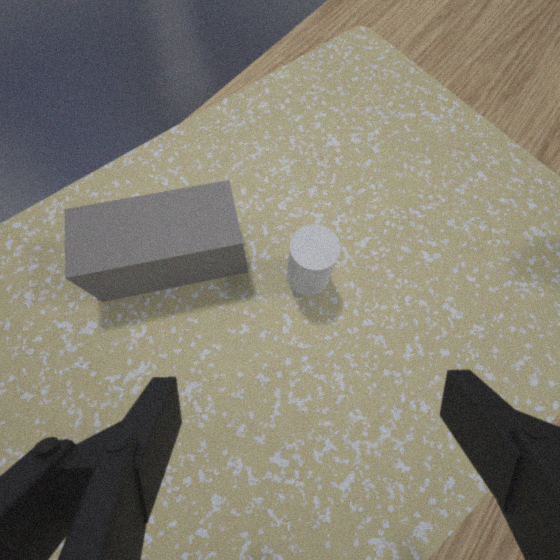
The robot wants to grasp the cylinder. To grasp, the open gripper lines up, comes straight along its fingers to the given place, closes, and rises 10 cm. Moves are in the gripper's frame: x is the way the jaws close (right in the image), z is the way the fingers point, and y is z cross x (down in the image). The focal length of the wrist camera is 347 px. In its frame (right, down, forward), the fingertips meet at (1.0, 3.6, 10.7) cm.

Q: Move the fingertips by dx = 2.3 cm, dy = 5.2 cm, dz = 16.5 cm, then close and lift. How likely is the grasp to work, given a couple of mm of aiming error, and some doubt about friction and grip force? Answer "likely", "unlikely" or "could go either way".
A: unlikely

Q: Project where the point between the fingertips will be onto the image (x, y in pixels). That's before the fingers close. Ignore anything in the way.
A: (315, 317)

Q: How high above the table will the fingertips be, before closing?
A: 1.4 cm

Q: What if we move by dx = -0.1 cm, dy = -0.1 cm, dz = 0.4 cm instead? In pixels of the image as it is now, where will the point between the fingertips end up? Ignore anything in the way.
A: (307, 385)

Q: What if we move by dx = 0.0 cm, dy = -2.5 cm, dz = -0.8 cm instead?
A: (317, 337)

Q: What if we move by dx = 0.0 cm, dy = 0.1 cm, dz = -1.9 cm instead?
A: (322, 449)

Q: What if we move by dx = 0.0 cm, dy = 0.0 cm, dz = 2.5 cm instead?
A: (304, 354)

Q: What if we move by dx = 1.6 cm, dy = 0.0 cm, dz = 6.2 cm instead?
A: (330, 311)

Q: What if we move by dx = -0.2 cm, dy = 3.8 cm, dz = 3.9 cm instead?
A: (296, 412)

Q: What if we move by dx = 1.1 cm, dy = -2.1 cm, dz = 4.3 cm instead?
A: (327, 284)
